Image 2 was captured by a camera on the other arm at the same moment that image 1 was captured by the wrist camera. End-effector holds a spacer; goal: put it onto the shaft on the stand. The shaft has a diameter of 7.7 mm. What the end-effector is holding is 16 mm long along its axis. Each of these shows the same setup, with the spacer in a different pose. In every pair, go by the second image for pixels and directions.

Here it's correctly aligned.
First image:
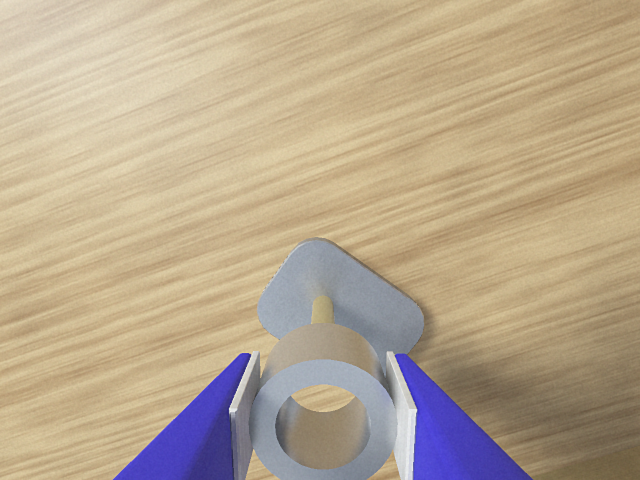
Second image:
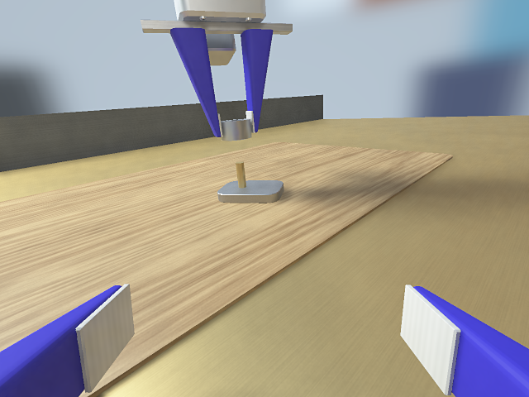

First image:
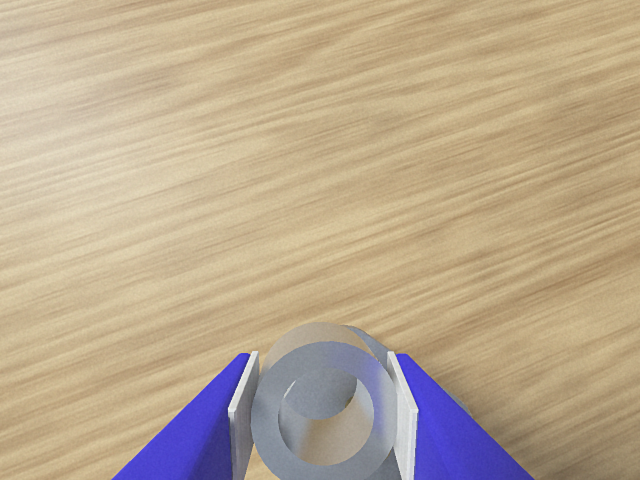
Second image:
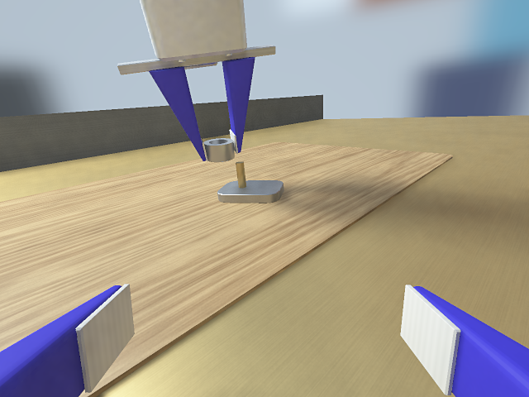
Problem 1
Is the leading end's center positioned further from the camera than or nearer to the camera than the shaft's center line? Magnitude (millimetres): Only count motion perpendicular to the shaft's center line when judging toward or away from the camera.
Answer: 13 mm further
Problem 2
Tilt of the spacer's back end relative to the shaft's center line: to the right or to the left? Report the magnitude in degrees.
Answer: 2° right
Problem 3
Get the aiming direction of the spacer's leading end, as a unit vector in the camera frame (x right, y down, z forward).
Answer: [0.04, 0.89, 0.45]

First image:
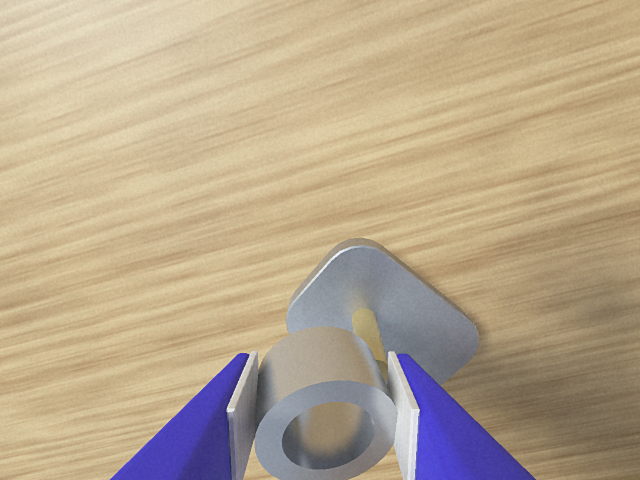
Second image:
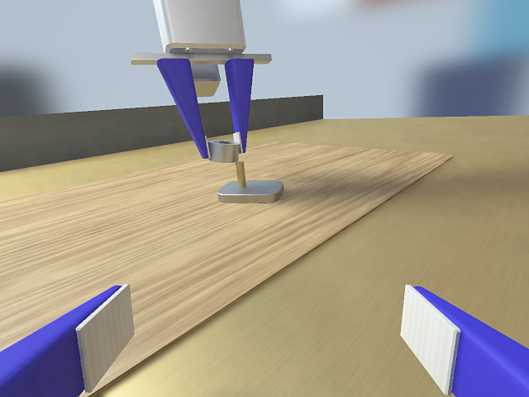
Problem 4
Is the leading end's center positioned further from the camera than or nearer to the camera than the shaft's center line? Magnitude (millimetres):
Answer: 1 mm nearer
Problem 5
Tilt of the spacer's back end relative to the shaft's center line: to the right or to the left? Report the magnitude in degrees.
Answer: 10° right
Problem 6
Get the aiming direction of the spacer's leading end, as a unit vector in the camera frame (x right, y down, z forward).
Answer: [-0.09, 0.94, 0.33]

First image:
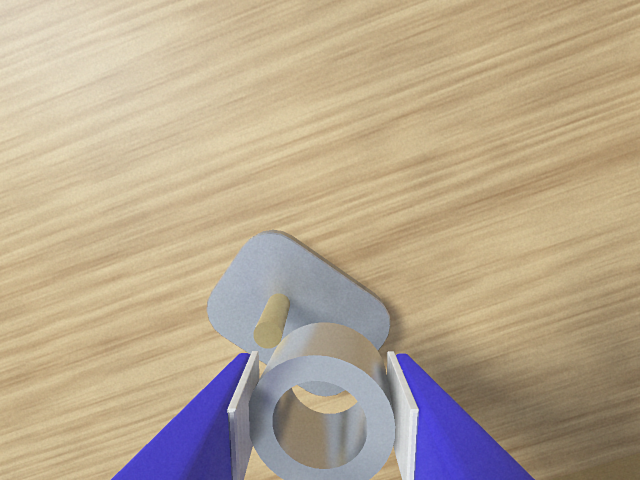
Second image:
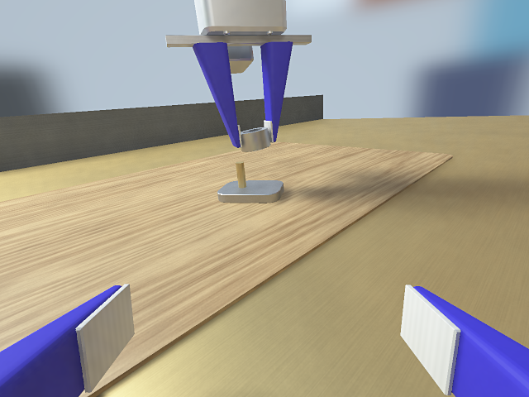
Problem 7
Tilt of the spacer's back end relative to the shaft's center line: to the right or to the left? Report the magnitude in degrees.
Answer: 7° left
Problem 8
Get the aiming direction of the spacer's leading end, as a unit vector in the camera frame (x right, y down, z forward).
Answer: [0.19, 0.91, 0.37]

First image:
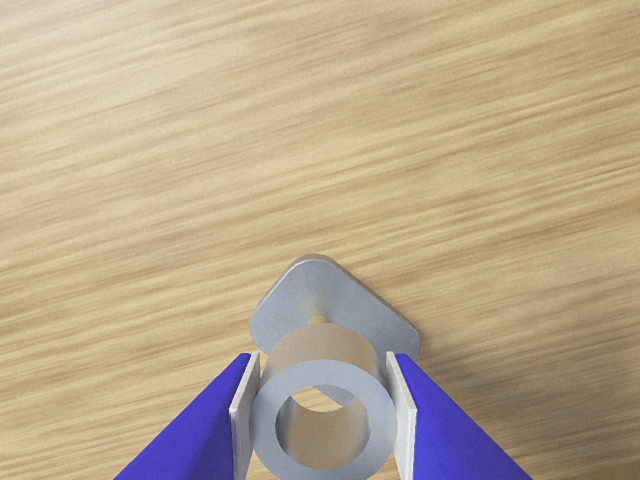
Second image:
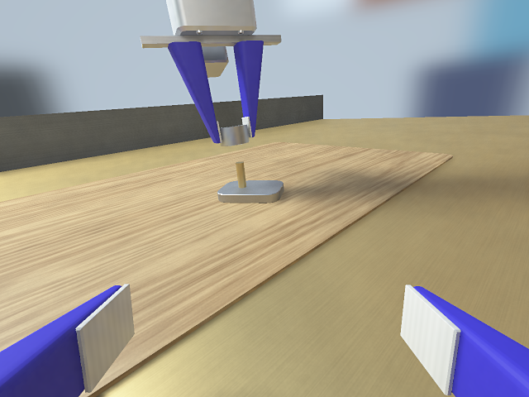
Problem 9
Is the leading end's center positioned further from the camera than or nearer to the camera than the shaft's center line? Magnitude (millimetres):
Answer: 8 mm further
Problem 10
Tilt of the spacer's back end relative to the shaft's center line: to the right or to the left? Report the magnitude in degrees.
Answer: 3° left
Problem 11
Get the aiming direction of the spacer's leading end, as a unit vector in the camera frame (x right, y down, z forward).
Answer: [0.13, 0.94, 0.31]
